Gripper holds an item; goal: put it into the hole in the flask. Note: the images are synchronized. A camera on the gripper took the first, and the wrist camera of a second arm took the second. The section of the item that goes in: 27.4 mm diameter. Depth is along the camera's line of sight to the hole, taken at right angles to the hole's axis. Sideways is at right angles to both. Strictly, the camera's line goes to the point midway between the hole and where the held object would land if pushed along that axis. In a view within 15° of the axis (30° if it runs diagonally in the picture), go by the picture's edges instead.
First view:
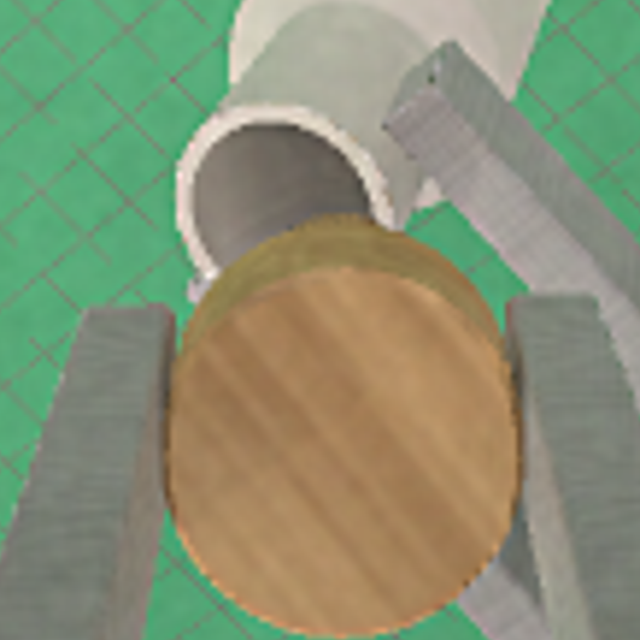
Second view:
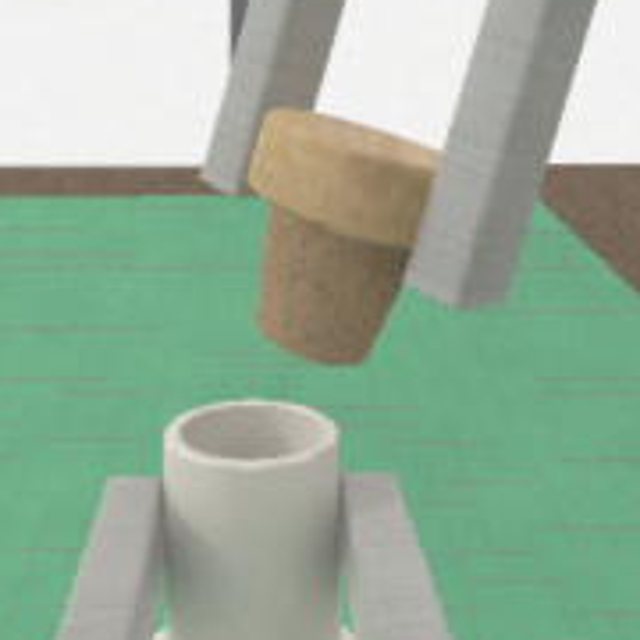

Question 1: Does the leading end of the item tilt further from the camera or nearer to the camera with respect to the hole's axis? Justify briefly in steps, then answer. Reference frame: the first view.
Leading end at (340, 294)
30 mm back along its center line: (342, 416)
If it were straight, that would be at (267, 444)
The difference has a component of 56.2 px nearer to the camera
At about 7.95 px/mm, that's 56.2 / 7.95 = 7.1 mm
Its back end leans asin(7.1 / 30) = 14° that way, so its leading end points further from the camera
=> further
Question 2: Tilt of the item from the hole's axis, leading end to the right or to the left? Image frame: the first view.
left
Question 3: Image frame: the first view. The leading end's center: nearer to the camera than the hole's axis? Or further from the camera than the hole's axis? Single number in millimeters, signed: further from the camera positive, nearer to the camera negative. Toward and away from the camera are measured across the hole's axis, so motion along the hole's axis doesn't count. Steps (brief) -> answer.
The first view: leading end at (340, 294), hole at (281, 213)
The second view: leading end at (310, 338), hole at (251, 430)
Let g be the gap along the axis, d the offset away from the first view's camera, and s the offset to the right in the first view
s ≈ 12.0 mm
In the first view it looks 3.9 mm out along the axis: 0.55 g + 0.84 d - 0.04 s = 3.9
In the second view it looks 15.3 mm out along the axis: 0.94 g - 0.11 d - 0.33 s = 15.3
Solving: g = 19.6 mm, d = -7.6 mm
=> -7.6
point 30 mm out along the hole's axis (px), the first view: (208, 334)
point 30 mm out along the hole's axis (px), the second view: (249, 271)
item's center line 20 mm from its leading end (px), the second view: (341, 234)
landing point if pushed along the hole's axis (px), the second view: (312, 448)
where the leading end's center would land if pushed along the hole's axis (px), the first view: (377, 217)
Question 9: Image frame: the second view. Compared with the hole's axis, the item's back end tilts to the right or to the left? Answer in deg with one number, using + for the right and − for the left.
17
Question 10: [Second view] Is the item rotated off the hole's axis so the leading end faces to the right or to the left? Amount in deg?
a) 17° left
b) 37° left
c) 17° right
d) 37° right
a
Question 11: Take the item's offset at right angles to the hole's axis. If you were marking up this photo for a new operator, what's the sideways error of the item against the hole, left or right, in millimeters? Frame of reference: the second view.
Right, 11.3 mm
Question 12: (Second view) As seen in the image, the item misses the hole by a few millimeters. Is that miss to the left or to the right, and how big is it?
To the right, 11.3 mm
